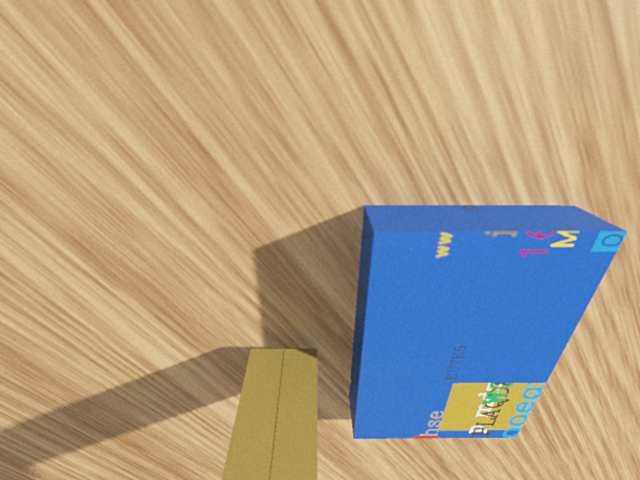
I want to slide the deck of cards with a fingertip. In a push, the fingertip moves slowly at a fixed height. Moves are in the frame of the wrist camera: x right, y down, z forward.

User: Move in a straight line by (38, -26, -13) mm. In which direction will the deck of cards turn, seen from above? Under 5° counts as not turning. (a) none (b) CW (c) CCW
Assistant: b

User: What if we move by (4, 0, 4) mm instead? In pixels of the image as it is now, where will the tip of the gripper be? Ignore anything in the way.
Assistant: (297, 358)
